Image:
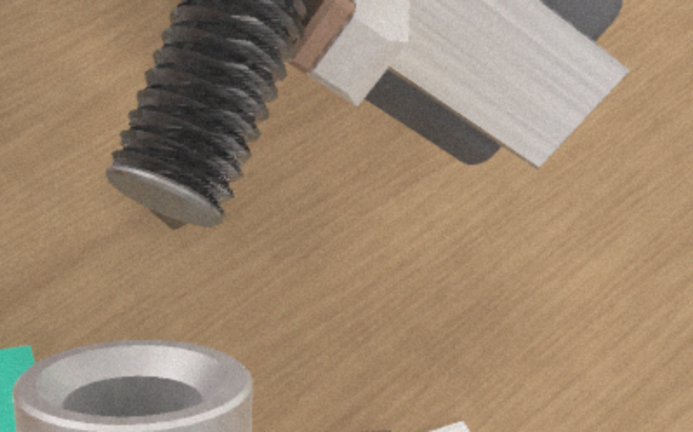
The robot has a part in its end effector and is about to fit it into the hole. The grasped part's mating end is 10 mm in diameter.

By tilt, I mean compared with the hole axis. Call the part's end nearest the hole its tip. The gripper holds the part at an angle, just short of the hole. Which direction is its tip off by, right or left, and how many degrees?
Left, 25 degrees

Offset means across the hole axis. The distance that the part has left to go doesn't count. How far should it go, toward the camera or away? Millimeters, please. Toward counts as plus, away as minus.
+4 mm

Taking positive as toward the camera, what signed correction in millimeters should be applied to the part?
+4 mm

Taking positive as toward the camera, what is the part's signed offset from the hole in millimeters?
-4 mm

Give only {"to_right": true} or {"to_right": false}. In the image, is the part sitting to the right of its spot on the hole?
{"to_right": true}

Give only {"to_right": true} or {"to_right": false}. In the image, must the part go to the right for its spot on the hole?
{"to_right": false}

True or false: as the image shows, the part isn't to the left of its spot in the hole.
True

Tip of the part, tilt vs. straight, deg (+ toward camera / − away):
24°
